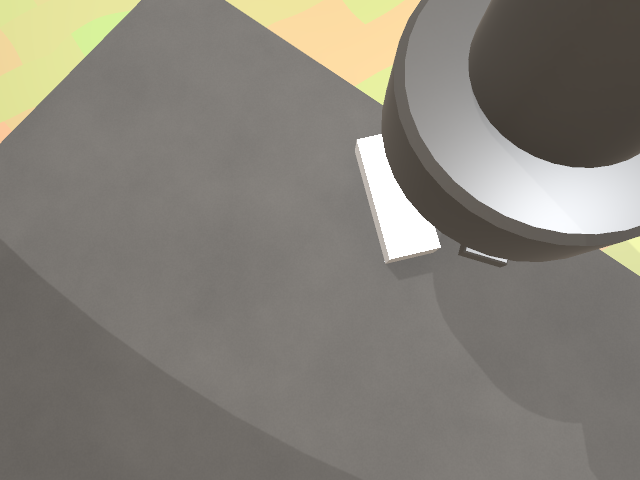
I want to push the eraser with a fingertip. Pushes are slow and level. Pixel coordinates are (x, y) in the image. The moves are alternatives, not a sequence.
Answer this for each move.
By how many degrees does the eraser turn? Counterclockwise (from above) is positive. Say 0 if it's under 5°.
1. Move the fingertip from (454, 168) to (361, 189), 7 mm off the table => 52
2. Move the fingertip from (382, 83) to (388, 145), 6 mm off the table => 0
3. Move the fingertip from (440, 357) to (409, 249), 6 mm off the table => 0
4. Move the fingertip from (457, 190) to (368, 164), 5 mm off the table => 38
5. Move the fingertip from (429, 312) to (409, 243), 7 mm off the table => 0
